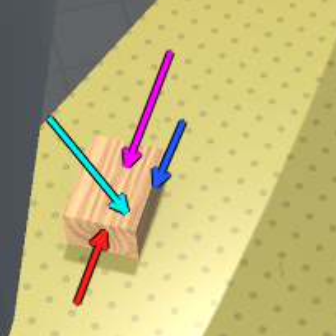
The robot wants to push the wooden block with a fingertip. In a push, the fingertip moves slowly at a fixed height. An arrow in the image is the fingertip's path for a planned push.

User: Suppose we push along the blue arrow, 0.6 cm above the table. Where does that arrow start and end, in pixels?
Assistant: From (182, 122) to (156, 184)

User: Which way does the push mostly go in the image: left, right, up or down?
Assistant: down

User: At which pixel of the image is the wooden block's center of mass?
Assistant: (116, 196)

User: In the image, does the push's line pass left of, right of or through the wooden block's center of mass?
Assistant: Right of it

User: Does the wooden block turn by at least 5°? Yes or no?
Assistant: Yes
